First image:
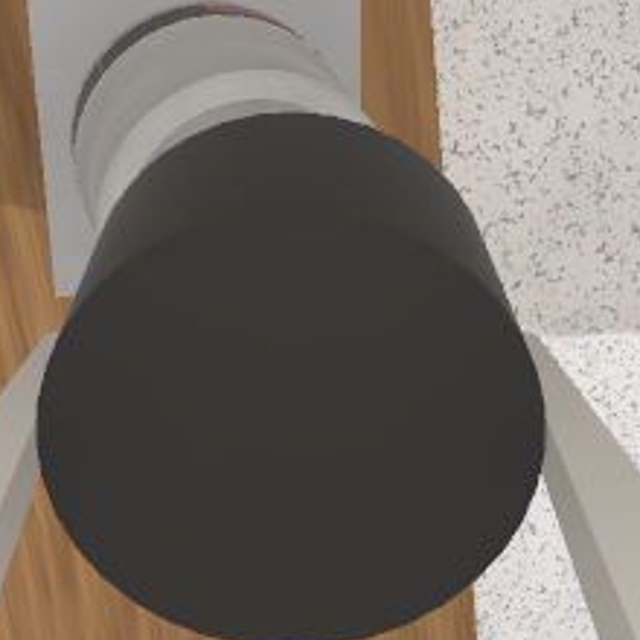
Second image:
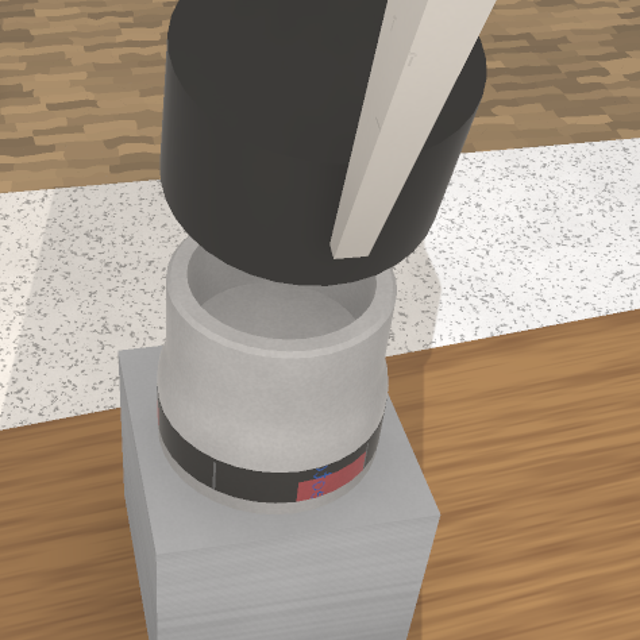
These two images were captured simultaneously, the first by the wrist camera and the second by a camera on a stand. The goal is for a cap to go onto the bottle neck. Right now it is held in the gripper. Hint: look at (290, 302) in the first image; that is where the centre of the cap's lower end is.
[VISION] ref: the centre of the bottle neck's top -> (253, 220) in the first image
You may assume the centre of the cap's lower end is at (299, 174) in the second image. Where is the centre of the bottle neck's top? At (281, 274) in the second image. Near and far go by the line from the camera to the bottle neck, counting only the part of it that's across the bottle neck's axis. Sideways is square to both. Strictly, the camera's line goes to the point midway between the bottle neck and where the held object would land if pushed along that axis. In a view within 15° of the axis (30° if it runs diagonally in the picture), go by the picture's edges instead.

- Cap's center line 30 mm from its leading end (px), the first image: (290, 439)
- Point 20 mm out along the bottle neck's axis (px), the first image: (283, 277)
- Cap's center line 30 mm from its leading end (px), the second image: (326, 50)
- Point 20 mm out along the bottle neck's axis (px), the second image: (288, 193)
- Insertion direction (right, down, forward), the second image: [-0.01, 0.74, 0.67]
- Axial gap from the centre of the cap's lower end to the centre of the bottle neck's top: 24 mm
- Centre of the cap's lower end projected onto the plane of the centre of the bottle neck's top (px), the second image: (289, 273)
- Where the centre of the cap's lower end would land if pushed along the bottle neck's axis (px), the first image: (253, 231)
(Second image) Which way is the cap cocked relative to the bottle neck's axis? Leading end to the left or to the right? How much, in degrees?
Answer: Left, 4.5 degrees
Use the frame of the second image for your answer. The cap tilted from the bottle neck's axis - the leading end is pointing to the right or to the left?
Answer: Left
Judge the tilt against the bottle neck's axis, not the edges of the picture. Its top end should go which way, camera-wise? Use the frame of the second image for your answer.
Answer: Away from the camera.
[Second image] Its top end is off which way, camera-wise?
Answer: Toward the camera.
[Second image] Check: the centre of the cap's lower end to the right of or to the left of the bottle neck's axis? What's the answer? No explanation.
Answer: Right
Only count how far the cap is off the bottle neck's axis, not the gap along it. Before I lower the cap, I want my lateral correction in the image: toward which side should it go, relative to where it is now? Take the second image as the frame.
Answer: The left.
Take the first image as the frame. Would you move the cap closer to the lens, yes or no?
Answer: Yes
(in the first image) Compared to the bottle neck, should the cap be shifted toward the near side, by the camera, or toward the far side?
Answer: Toward the near side, 2 mm.
